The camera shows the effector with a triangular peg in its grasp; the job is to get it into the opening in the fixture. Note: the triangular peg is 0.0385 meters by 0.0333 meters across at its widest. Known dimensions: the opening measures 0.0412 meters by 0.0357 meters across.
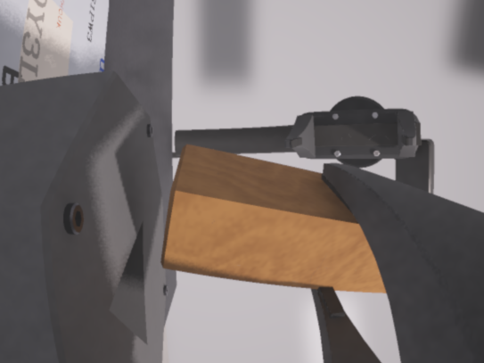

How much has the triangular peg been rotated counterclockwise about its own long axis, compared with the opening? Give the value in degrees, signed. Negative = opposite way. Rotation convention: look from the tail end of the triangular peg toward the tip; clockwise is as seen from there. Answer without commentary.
0
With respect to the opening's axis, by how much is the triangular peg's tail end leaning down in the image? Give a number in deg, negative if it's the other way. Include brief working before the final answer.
Tip at (171,200)
50 mm back along its center line: (340,230)
If it were straight, that would be at (351,195)
The difference has a component of 32.8 px down in the image
At about 3.43 px/mm, that's 32.8 / 3.43 = 9.6 mm
Its tail end leans asin(9.6 / 50) = 11° that way, so its tip points up in the image
Answer: 11
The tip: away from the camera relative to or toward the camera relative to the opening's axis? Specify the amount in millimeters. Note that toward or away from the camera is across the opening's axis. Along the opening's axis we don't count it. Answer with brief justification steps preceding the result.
Tip at (171,200), opening at (135,291)
Gap along the axis ≈ 11.3 mm
Pushed straight in, it lands at (129,201)
Its miss has a component of 5.3 px toward the camera
Scale that way ≈ 0.9 px/mm
Offset = 5.3 / 0.9 = 5.9 mm
Answer: 5.9 mm toward
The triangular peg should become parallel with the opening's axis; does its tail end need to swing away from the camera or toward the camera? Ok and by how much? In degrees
7° toward
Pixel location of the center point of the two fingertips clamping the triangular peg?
(321,224)
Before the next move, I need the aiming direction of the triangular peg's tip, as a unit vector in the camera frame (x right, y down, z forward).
[-0.97, -0.19, -0.11]
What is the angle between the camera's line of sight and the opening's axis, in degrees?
76
